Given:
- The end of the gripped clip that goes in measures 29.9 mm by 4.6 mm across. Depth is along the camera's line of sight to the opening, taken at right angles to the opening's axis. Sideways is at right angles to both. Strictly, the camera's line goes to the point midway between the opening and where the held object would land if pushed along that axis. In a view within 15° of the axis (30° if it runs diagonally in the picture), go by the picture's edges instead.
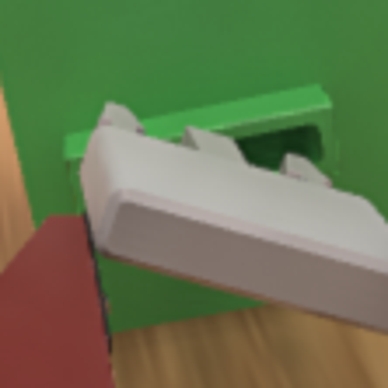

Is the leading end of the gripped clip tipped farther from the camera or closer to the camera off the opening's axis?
Farther
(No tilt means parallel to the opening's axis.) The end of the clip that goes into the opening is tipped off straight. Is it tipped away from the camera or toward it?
away
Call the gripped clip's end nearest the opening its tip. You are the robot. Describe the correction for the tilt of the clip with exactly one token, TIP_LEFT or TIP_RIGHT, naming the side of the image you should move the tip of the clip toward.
TIP_RIGHT
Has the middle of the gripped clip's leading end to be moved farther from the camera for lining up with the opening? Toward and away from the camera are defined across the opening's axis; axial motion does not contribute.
Yes
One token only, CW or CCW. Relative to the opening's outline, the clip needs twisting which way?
CCW
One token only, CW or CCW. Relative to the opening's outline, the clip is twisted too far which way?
CW
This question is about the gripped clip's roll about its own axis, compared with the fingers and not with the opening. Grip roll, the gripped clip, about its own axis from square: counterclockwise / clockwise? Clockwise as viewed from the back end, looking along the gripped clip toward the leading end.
Clockwise
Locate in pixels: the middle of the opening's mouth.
[203, 165]
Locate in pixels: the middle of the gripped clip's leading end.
[202, 147]
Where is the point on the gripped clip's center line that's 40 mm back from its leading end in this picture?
[266, 267]
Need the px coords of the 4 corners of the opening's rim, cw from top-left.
[83, 169], [319, 121], [324, 161], [91, 207]
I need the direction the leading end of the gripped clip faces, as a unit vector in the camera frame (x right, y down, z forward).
[0.02, -0.31, 0.95]
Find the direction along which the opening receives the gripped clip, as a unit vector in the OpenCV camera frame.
[0.03, -0.41, 0.91]
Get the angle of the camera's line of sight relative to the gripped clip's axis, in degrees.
19.5 degrees
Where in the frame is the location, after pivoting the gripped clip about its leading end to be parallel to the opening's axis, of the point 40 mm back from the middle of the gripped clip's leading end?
[257, 306]
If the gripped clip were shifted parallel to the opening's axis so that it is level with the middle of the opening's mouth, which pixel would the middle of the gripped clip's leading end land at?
[196, 131]
